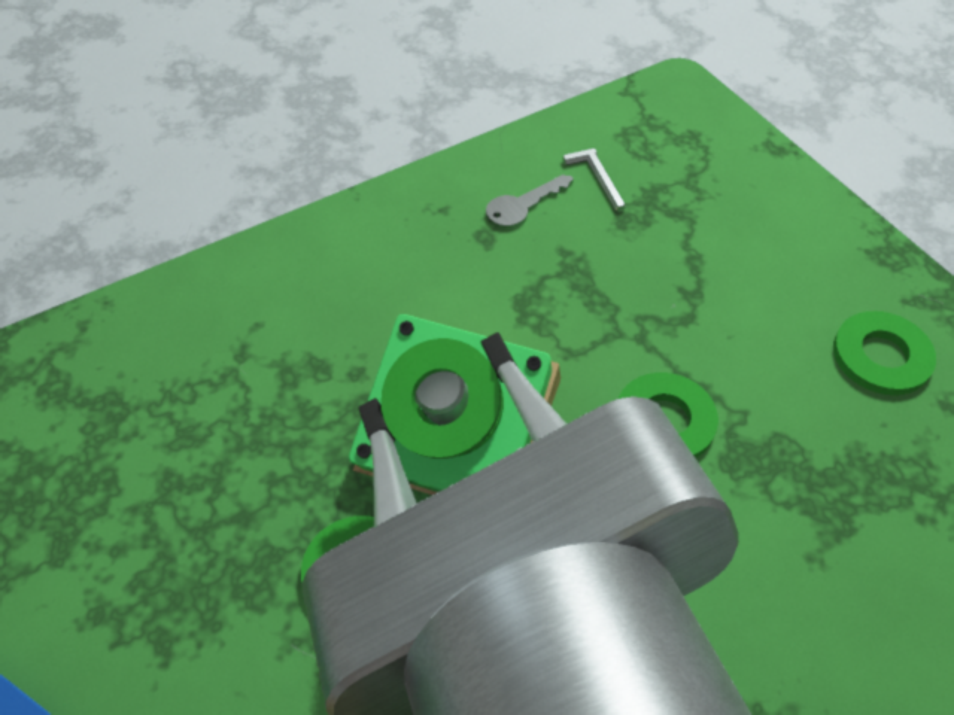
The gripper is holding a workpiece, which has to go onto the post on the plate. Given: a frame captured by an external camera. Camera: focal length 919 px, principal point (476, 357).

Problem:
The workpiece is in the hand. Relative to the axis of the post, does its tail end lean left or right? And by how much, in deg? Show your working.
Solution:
Leading end at (442, 399)
10 mm back along its center line: (436, 394)
If it were straight, that would be at (438, 393)
The difference has a component of 1.3 px left
At about 2.98 px/mm, that's 1.3 / 2.98 = 0.4 mm
Its tail end leans asin(0.4 / 10) = 2° that way, so its leading end points right
Final answer: Left, 2°
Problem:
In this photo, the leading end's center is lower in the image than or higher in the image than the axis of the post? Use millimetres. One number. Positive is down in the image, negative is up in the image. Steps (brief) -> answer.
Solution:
Leading end at (442, 399), post at (437, 387)
Gap along the axis ≈ 2.1 mm
Pushed straight on, it lands at (443, 401)
Its miss has a component of 14.2 px down in the image
Scale that way ≈ 2.82 px/mm
Offset = 14.2 / 2.82 = 5.0 mm
Final answer: 5.0
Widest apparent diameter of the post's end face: 45 px
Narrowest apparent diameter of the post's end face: 43 px
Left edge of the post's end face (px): (415, 387)
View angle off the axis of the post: 16°
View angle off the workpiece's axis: 16°
